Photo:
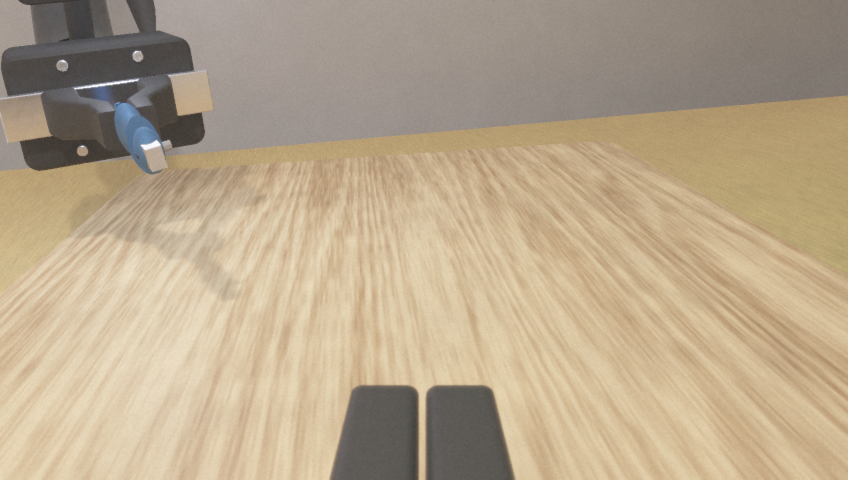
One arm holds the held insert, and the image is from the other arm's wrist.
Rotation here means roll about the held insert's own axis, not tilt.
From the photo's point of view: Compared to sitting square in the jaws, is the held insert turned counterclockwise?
Yes
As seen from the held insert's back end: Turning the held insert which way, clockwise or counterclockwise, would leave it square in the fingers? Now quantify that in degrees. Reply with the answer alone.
Counterclockwise, 7°
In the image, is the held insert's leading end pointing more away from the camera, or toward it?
Toward
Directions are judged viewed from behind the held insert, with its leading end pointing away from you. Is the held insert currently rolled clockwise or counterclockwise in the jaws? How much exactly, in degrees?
Clockwise, 7°
